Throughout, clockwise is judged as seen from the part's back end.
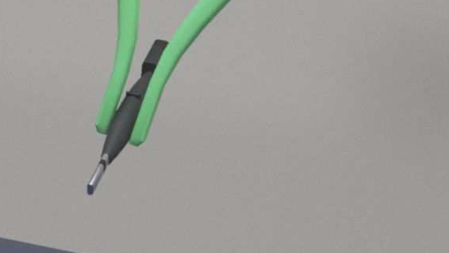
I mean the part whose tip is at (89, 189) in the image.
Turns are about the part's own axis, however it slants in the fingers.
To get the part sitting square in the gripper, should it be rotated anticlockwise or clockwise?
Anticlockwise
